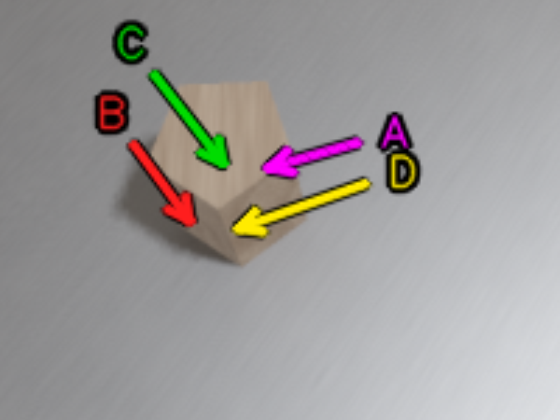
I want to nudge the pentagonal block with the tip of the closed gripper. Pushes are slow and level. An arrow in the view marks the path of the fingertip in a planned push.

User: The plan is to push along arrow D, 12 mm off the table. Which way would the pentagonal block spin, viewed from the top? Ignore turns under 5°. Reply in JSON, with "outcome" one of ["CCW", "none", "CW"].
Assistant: {"outcome": "CW"}
